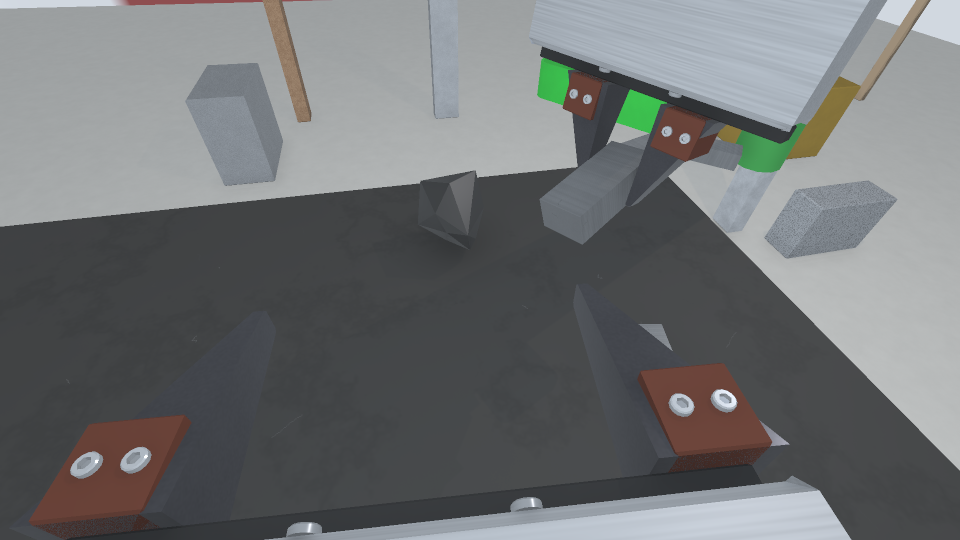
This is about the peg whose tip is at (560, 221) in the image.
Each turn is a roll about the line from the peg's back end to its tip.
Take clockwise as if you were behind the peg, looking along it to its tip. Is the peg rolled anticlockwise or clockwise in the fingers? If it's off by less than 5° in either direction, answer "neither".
clockwise
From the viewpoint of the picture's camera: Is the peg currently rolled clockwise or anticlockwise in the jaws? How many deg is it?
9° anticlockwise
